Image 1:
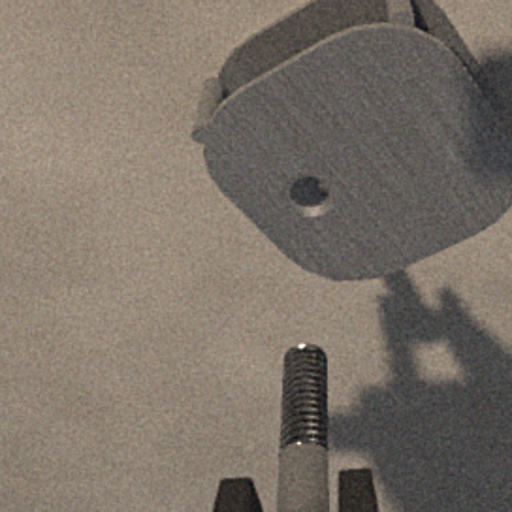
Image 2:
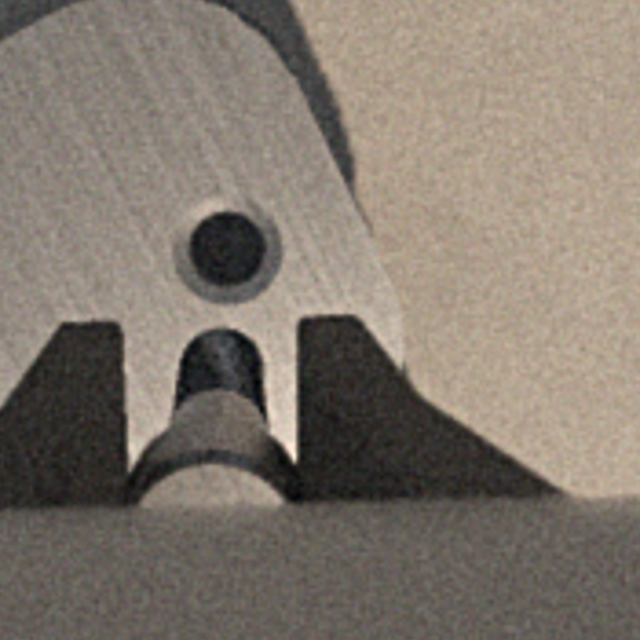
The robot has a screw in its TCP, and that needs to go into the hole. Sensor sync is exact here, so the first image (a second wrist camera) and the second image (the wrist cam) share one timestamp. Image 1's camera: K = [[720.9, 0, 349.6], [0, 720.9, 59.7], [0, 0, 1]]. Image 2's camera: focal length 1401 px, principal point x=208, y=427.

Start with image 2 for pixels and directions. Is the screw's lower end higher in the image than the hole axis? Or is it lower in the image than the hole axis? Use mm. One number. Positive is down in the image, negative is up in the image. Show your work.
Tip at x=221, y=367, hole at x=227, y=251
Gap along the axis ≈ 43.3 mm
Pushed straight in, it lands at x=227, y=263
Its miss has a component of 12.1 px down in the image
Scale that way ≈ 8.24 px/mm
Offset = 12.1 / 8.24 = 1.5 mm
=> 1.5

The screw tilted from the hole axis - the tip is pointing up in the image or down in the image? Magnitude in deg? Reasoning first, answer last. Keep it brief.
Tip at x=221, y=367
30 mm back along its center line: x=215, y=496
If it were straight, that would be at x=215, y=490
The difference has a component of 6.2 px down in the image
At about 13.24 px/mm, that's 6.2 / 13.24 = 0.5 mm
Its rear end leans asin(0.5 / 30) = 1° that way, so its tip points up in the image
=> up, 1 deg

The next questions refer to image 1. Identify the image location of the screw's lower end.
x=305, y=357

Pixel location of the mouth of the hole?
x=309, y=195

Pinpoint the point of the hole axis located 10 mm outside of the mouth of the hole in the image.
x=309, y=227

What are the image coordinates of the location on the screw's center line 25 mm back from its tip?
x=302, y=503

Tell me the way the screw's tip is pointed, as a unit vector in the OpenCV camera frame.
[-0.04, -0.51, 0.86]

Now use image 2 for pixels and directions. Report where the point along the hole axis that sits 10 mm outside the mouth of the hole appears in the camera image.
x=226, y=270

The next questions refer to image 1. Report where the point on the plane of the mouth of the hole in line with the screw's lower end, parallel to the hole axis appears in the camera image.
x=308, y=190
